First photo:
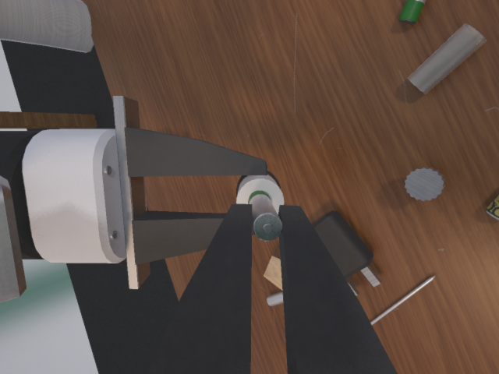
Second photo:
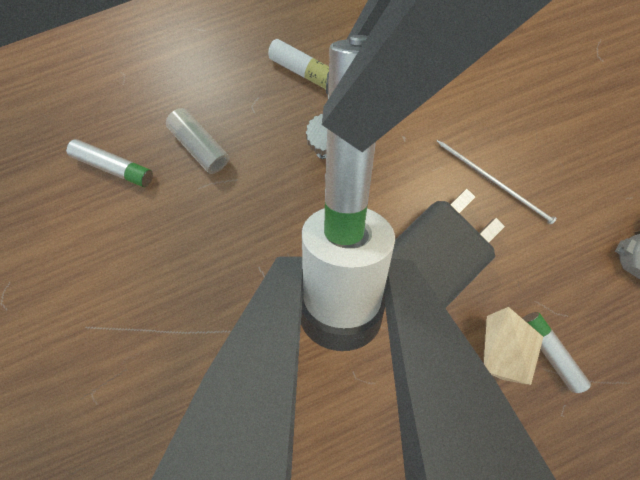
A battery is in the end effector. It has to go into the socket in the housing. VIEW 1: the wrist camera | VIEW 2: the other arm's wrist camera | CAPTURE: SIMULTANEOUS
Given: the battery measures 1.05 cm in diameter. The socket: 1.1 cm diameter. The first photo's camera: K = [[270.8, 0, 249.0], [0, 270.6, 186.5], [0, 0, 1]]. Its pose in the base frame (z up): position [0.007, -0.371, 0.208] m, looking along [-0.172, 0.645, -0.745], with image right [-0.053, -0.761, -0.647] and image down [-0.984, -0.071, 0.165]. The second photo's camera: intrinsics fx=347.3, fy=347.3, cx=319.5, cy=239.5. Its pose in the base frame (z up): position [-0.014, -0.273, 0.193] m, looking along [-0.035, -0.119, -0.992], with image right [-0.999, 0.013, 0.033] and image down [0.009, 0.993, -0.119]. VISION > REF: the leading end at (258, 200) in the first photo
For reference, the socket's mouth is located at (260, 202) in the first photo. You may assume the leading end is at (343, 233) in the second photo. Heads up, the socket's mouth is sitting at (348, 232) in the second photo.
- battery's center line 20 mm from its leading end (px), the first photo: (262, 210)
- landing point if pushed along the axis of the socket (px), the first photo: (258, 200)
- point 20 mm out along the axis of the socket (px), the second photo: (354, 165)
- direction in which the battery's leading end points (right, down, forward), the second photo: [-0.02, 0.76, 0.65]
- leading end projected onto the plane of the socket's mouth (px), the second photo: (343, 234)
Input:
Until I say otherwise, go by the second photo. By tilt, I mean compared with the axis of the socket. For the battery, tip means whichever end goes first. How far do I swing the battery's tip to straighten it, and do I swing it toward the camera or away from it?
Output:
2°, away from the camera
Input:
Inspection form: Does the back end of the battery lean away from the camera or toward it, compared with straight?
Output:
The back end leans 2° away from the camera.
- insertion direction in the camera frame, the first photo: [0.00, -0.17, 0.99]
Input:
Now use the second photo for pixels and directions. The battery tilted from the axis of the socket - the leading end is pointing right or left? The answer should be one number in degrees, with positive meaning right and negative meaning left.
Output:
0
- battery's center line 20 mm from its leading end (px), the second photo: (349, 164)
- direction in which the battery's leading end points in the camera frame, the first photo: [-0.04, -0.17, 0.98]
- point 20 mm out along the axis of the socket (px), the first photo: (262, 212)
